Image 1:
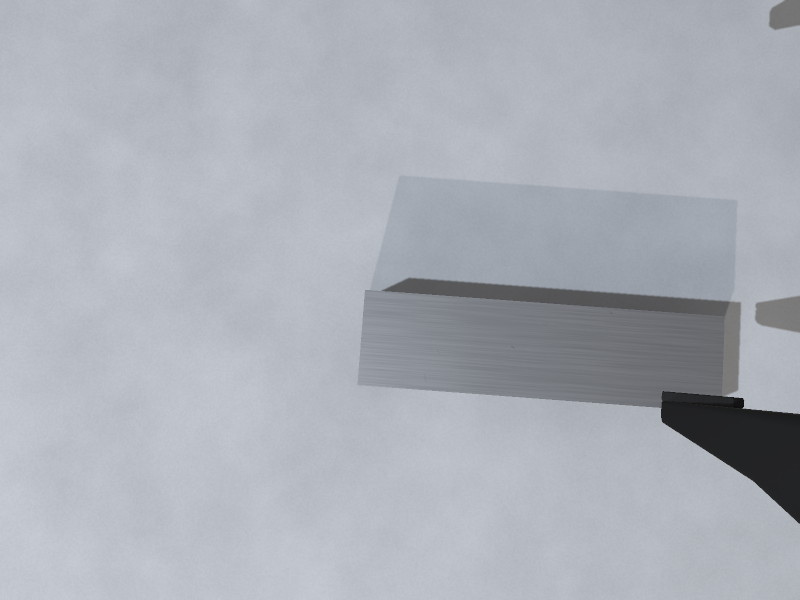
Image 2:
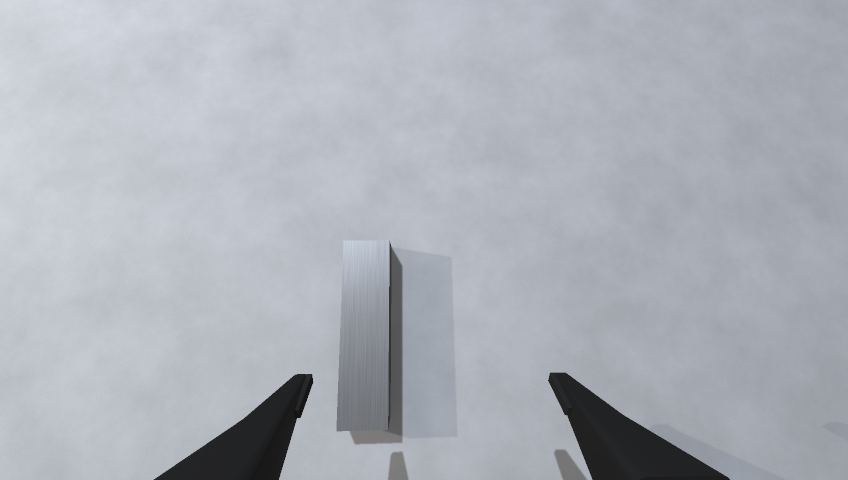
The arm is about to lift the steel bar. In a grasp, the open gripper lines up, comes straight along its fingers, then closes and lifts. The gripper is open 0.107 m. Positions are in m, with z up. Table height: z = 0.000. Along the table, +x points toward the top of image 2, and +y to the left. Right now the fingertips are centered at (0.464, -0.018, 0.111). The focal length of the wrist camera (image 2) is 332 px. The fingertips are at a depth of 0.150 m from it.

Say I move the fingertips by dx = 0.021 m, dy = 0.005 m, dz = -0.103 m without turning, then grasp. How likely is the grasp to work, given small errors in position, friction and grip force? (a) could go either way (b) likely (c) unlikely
a

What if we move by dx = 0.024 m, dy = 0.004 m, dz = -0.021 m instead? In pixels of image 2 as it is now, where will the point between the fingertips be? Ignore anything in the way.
(421, 320)

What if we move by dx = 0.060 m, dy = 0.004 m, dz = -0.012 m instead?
(423, 250)
